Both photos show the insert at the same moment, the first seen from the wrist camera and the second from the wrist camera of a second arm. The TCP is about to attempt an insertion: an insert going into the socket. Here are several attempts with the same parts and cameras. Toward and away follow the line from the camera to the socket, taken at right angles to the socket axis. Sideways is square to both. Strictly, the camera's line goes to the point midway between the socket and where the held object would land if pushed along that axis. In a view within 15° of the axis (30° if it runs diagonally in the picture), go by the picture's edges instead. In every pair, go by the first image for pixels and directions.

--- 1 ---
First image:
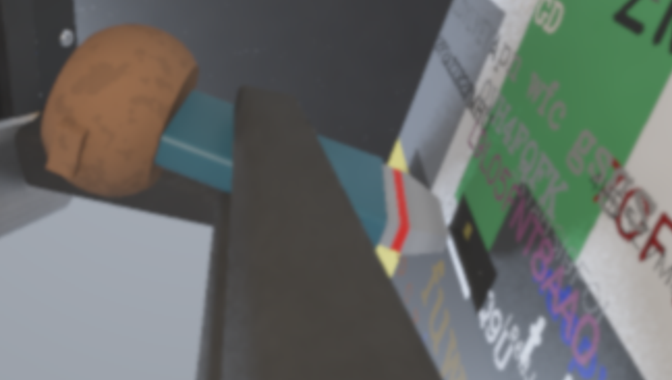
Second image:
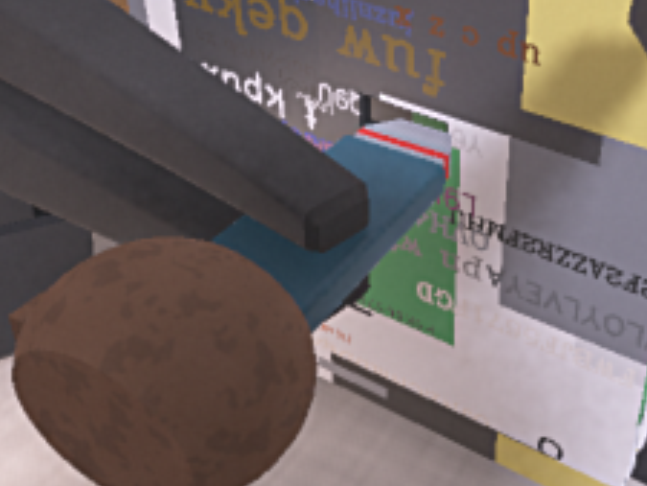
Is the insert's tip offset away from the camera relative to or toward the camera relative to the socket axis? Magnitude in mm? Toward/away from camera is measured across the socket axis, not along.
Away, 5.4 mm

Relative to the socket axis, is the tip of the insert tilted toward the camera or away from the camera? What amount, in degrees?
Toward, 3°

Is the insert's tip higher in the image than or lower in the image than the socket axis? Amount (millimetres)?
Higher, 1.8 mm

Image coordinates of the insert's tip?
[441, 224]

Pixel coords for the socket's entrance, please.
[469, 248]

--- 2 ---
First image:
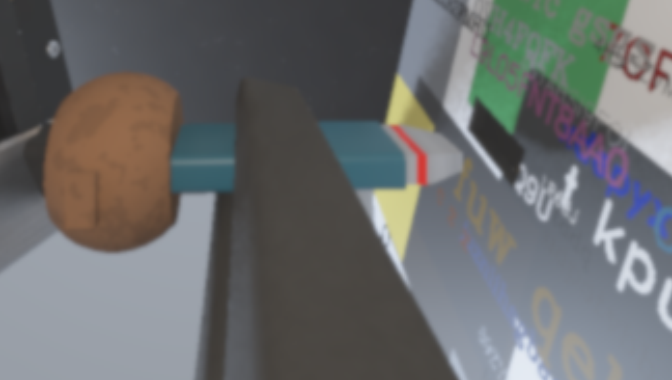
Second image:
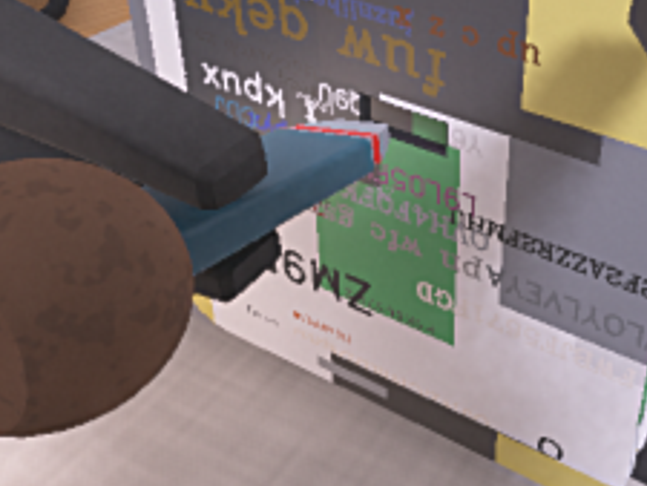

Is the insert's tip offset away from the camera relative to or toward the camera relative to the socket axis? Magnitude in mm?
Toward, 0.7 mm

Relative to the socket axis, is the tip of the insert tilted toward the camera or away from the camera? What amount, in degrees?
Toward, 4°

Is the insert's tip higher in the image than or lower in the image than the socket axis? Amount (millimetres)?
Lower, 2.6 mm

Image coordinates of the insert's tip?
[450, 151]

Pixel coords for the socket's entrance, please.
[493, 138]

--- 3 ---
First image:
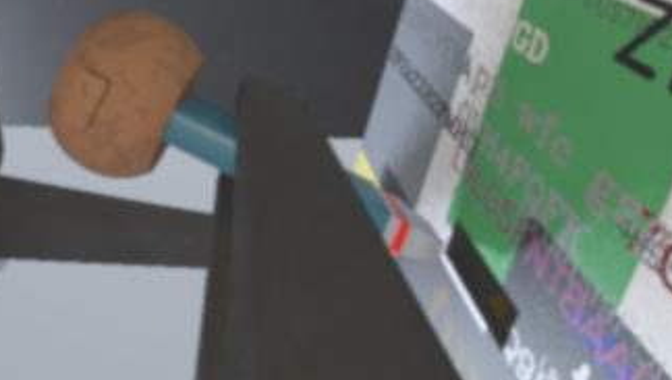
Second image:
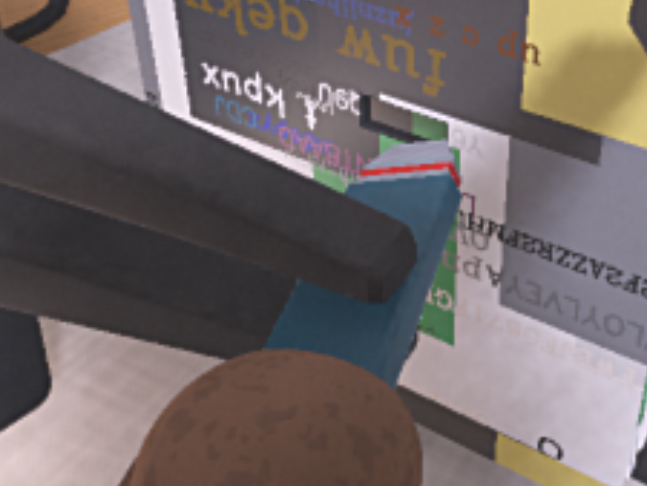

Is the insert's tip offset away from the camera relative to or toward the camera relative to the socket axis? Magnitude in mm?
Away, 4.6 mm

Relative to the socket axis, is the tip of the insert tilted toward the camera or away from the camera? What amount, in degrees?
Toward, 7°

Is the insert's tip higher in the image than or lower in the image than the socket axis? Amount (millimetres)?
Higher, 4.0 mm

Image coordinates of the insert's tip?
[433, 240]

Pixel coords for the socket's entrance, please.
[477, 279]

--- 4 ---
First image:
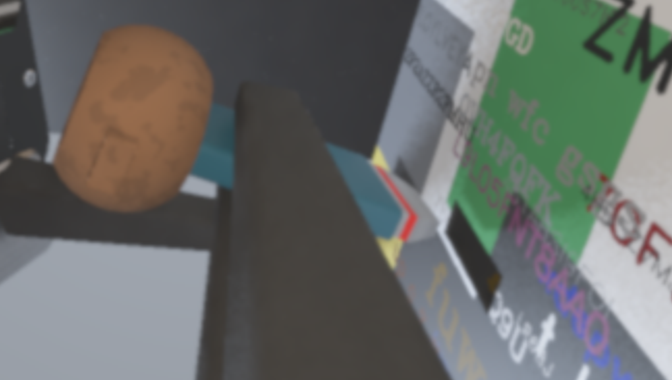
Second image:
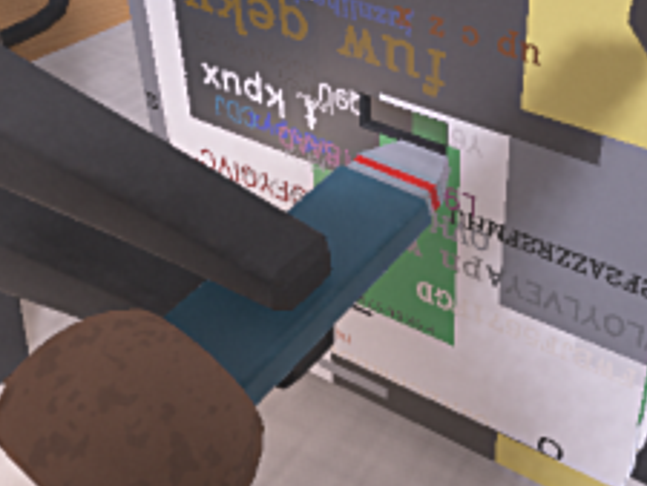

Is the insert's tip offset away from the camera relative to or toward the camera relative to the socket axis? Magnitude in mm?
Away, 5.7 mm

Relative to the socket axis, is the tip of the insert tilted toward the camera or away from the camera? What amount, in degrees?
Away, 11°

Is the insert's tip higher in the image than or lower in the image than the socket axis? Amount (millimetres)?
Higher, 4.3 mm

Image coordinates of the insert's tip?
[424, 212]

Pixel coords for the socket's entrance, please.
[470, 252]
